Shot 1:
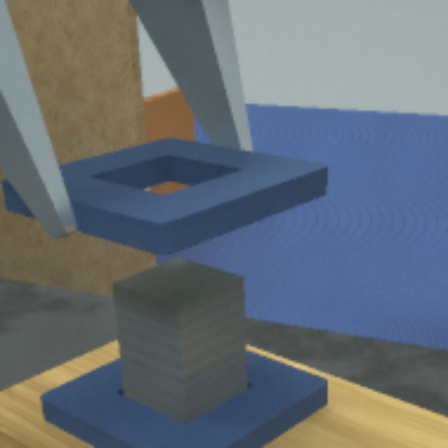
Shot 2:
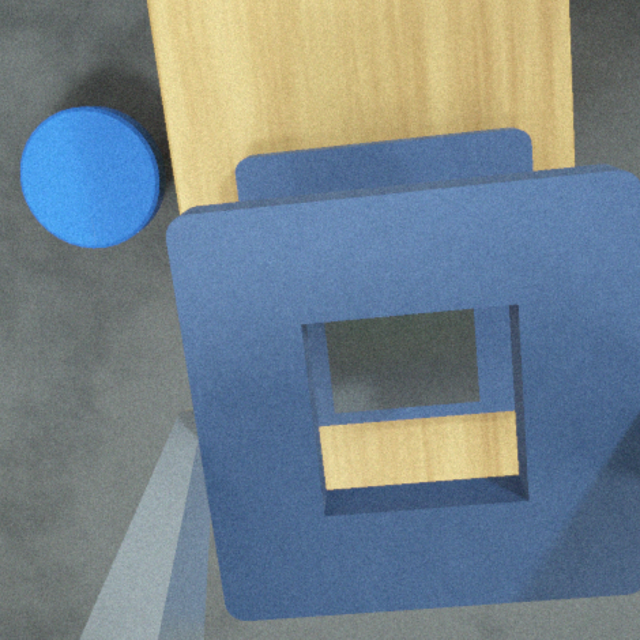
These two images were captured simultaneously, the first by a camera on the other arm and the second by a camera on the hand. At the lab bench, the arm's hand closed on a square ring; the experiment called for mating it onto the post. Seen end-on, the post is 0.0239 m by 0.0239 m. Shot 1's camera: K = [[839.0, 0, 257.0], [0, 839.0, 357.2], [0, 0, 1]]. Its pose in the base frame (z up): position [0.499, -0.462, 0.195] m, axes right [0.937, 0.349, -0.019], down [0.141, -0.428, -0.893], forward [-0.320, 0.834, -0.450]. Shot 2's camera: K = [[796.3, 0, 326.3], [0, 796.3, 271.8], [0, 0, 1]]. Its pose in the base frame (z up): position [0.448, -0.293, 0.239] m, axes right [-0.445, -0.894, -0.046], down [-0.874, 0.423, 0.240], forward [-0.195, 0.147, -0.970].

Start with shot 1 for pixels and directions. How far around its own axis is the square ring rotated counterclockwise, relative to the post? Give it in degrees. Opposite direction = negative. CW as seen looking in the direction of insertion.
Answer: 0
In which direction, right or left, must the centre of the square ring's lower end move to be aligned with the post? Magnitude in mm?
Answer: 1.2 mm right
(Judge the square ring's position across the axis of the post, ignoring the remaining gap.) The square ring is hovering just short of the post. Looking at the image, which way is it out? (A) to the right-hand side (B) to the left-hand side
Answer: B
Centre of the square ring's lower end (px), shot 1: (168, 201)
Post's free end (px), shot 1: (178, 279)
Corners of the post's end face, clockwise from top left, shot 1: (112, 282), (178, 257), (244, 276), (177, 305)
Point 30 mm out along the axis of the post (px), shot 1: (170, 163)
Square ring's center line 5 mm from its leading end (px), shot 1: (166, 181)
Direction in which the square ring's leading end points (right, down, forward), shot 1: [0.03, 0.89, 0.45]
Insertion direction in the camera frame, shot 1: [0.02, 0.89, 0.45]
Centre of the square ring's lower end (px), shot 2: (413, 393)
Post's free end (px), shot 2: (400, 338)
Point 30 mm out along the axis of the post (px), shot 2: (411, 415)
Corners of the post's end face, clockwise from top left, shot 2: (318, 274), (470, 259), (480, 401), (334, 413)
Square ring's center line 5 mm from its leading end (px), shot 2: (416, 408)
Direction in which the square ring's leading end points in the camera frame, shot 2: [0.04, -0.24, 0.97]
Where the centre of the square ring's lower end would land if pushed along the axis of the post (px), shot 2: (406, 343)
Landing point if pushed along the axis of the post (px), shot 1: (173, 279)
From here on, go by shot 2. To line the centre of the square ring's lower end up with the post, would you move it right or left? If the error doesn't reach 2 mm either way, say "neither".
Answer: neither
